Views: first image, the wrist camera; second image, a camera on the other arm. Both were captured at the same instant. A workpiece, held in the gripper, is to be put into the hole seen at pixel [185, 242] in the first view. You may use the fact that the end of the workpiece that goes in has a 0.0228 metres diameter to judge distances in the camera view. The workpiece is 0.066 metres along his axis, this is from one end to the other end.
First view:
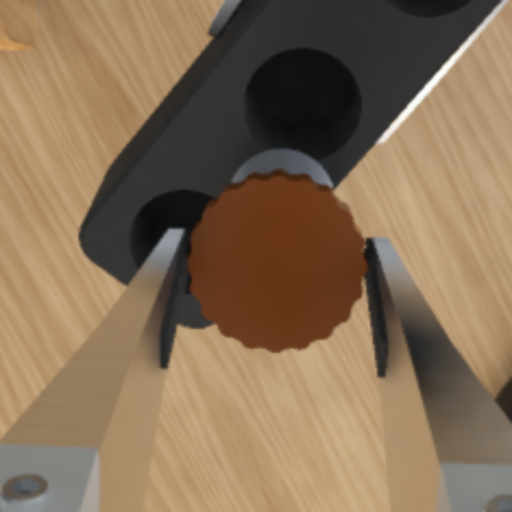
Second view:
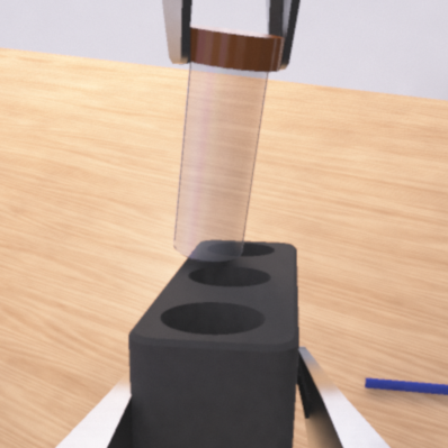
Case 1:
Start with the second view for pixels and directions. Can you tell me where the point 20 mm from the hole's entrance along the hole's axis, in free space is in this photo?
(242,193)
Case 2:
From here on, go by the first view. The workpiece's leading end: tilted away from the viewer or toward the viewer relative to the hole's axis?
Away
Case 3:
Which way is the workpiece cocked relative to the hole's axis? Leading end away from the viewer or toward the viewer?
Away
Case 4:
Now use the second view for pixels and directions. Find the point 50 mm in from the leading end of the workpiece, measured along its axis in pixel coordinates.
(226,90)
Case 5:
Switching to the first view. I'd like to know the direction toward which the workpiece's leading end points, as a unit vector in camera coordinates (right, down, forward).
[0.02, -0.14, 0.99]
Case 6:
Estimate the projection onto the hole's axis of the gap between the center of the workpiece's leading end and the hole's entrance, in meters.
0.0037 m
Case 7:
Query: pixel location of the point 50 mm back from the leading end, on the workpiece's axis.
(278,246)
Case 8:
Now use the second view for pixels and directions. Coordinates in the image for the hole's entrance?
(240,249)
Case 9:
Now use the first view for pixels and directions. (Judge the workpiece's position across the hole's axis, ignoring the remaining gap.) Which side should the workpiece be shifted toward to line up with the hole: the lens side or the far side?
the far side
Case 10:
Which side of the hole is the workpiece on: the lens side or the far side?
the lens side
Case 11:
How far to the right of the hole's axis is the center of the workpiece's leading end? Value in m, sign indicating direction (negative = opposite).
0.0192
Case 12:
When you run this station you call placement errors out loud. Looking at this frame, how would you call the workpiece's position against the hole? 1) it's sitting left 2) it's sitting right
2
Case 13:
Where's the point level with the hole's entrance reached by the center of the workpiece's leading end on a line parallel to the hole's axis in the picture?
(281,195)
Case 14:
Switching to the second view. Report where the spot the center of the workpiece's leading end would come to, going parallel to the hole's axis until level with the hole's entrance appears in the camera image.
(207,261)
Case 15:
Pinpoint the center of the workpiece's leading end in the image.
(207,250)
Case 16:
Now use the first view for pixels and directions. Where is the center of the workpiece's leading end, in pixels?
(281,201)
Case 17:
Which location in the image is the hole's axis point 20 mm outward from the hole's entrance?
(176,280)
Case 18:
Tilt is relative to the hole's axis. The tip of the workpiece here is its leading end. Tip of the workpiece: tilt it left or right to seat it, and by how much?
Left by 2°
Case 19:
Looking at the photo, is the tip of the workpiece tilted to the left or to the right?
To the right.
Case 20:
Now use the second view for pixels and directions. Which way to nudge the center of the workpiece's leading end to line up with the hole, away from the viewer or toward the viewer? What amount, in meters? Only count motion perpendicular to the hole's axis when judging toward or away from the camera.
Away, 0.0210 m
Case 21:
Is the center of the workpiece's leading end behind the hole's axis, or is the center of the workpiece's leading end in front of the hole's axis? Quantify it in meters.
In front, 0.0210 m
